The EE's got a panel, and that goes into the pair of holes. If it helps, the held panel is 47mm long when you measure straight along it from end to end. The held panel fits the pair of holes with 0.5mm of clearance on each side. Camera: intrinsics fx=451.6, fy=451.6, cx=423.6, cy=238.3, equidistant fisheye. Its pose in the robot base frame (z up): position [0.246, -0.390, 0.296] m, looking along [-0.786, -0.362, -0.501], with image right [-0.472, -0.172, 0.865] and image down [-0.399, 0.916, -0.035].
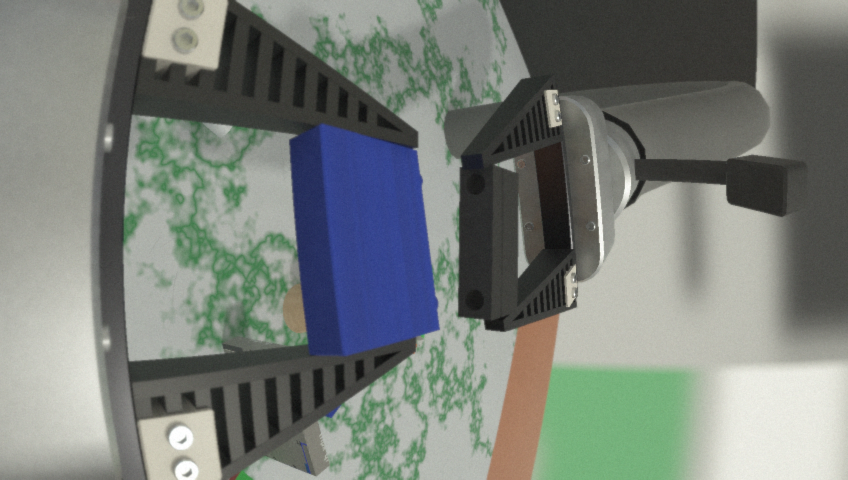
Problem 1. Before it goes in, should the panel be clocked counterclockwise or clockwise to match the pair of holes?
clockwise
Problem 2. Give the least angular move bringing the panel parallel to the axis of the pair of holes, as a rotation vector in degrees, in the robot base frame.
[0, 0, 0]
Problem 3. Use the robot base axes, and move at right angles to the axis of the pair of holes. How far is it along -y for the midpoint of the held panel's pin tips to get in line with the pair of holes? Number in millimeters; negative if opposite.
-1
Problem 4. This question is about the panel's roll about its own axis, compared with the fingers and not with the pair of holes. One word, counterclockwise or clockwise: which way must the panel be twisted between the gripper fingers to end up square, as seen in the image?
clockwise
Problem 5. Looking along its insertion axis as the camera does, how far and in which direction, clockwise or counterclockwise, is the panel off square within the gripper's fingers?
It's 9.5° counterclockwise off square in the fingers.
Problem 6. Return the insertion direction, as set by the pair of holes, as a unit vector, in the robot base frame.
[-0.92, -0.38, 0.07]
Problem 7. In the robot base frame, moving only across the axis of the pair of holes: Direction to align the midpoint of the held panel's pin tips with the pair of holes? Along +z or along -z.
+z
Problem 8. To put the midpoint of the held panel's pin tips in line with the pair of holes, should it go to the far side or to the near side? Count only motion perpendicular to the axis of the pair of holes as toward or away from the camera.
Near side
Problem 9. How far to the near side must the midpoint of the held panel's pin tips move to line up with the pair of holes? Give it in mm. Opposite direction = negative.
10
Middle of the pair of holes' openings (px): (475, 242)
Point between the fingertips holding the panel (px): (407, 241)
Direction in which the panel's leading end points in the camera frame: [0.56, 0.01, 0.83]
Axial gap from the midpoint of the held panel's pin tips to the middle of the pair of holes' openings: 16 mm
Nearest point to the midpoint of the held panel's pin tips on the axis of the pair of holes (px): (450, 241)
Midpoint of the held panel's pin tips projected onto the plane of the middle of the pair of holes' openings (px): (449, 242)
